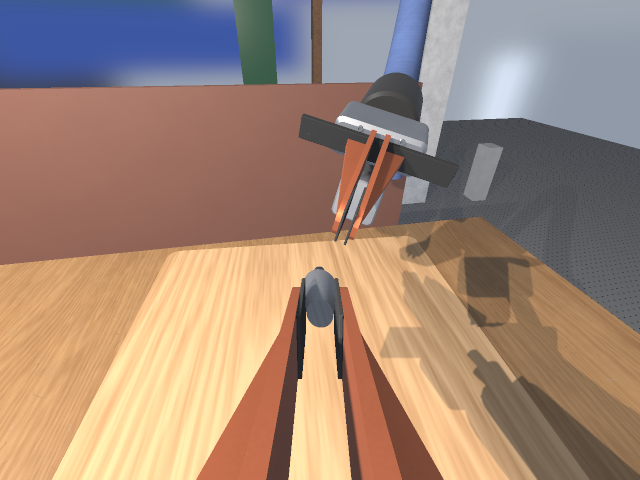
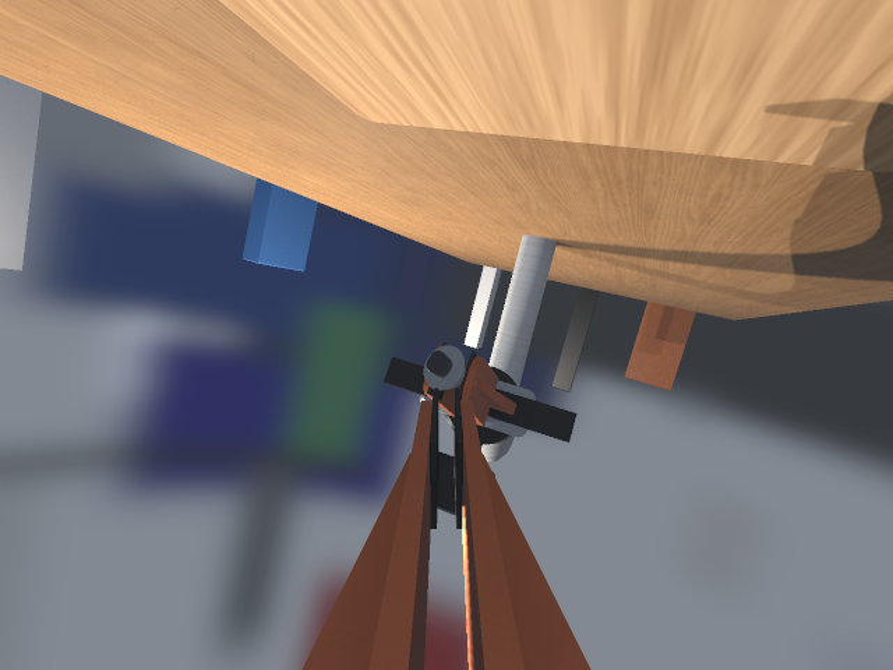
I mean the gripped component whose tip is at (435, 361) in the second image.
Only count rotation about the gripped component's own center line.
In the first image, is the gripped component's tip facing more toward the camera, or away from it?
Away
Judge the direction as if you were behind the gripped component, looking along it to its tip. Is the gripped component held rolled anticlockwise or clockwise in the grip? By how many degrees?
Anticlockwise, 16°
